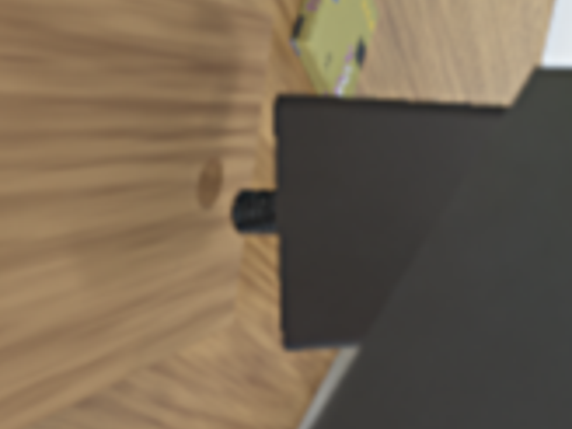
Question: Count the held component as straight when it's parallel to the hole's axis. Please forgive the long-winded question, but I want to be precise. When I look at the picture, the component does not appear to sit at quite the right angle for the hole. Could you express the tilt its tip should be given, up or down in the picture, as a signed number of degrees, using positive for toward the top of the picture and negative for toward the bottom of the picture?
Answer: +8.9°
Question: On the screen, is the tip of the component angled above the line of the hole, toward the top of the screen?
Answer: No
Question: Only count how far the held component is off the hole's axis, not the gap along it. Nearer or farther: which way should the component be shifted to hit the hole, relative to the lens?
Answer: Farther
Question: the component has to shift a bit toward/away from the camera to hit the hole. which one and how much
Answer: away, 4.2 mm
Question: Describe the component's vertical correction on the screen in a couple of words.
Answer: Move it up
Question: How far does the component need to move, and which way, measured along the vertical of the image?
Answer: 2.9 mm toward the top
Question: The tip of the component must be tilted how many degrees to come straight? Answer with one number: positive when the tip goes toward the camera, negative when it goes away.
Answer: +5.3°
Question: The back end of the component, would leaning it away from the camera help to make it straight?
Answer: Yes
